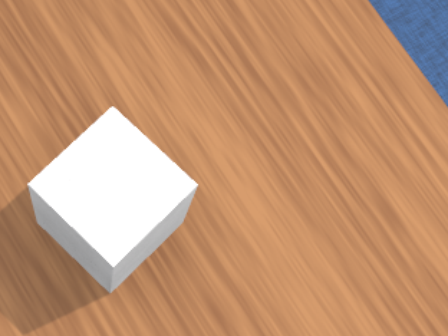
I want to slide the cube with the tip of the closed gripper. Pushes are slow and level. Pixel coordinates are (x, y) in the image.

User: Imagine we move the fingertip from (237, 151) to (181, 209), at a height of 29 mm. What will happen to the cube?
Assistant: It slides, and turns clockwise by about 25° (seen from above).
